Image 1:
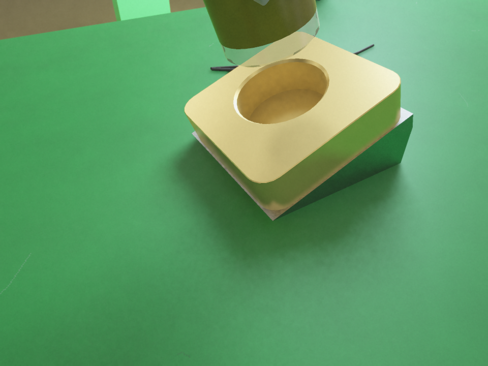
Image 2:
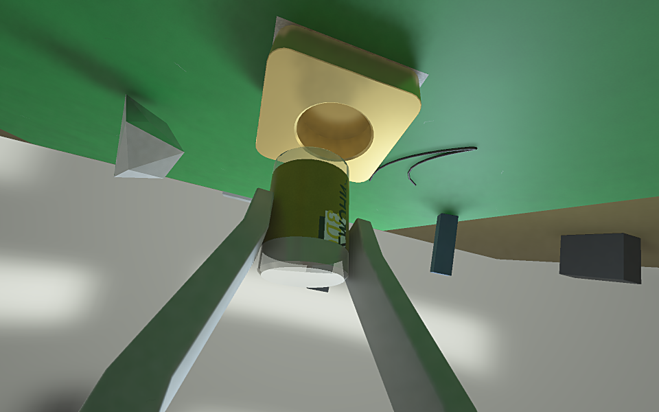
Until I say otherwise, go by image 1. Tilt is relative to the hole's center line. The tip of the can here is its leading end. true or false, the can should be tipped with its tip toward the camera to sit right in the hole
false
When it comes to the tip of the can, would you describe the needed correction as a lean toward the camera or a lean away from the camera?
Away
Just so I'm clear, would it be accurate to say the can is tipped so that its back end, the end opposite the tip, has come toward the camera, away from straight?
No
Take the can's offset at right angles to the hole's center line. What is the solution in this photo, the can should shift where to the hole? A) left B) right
A
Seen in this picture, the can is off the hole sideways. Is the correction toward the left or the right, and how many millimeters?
Toward the left, 3 mm
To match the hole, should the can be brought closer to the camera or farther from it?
Farther
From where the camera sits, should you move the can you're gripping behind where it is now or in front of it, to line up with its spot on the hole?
Behind
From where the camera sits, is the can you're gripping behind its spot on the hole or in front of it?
In front
